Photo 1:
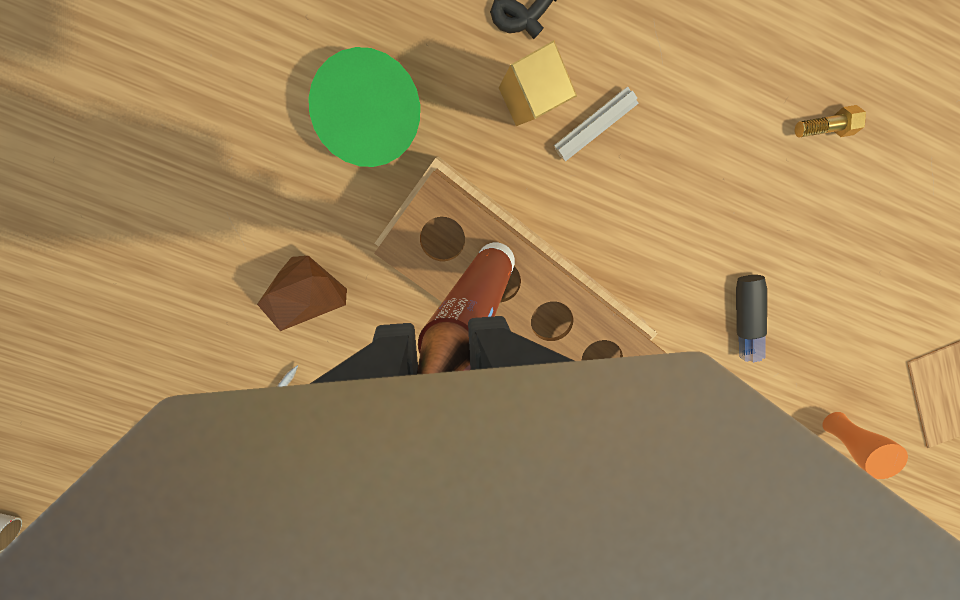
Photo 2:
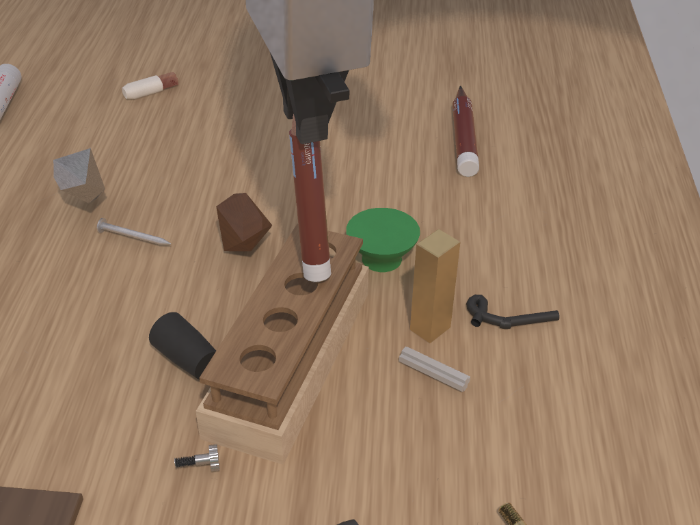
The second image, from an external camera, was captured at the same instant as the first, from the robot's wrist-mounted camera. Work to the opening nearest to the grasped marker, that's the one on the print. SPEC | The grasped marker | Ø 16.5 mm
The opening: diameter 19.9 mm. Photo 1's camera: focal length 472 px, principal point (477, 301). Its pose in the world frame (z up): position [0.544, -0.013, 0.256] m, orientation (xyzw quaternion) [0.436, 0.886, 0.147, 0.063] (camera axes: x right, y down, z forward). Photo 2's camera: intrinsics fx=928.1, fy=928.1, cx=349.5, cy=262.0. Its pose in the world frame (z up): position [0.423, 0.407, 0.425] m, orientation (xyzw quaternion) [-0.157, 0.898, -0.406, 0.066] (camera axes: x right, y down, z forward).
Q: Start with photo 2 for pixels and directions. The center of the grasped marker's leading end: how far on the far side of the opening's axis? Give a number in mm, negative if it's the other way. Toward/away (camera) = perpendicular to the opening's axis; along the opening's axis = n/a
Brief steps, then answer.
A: Photo 2: leading end at (317, 275), opening at (301, 283)
Photo 1: leading end at (496, 260), opening at (499, 281)
Let g be the gap along the axis, d the offset away from photo 2's camera, and s the offset to the right in photo 2
s ≈ 9.8 mm
In photo 2 it looks 4.7 mm out along the axis: 0.73 g + 0.68 d - 0.01 s = 4.7
In photo 1 it looks 0.8 mm across the axis (right is positive): -0.88 d + 0.47 s = 0.8
Solving: g = 2.5 mm, d = 4.3 mm
Answer: 4.3

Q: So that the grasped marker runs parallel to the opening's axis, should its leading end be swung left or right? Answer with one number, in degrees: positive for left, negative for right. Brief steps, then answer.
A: Leading end at (317, 275)
50 mm back along its center line: (310, 201)
If it were straight, that would be at (316, 209)
The difference has a component of 5.4 px left
At about 1.77 px/mm, that's 5.4 / 1.77 = 3.1 mm
Its rear end leans asin(3.1 / 50) = 4° that way, so its leading end points right
Answer: 4

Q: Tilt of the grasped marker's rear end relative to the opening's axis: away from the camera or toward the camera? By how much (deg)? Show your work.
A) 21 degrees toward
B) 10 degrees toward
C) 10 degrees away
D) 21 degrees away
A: If it were straight, the grasped marker would be seen about 48° from end-on
It's seen about 58° from end-on
Its rear end leans 58 - 48 = 10° away from the camera, so its leading end points toward the camera
Answer: C

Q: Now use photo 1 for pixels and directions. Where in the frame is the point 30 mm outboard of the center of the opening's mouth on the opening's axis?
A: (503, 302)

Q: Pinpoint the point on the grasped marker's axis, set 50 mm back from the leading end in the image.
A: (476, 295)

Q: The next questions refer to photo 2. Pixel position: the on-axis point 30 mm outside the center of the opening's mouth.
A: (299, 245)

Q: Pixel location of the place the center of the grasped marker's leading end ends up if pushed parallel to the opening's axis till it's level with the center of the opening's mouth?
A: (317, 278)

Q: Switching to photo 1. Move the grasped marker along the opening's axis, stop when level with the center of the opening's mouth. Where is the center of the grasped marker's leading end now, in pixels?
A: (495, 258)
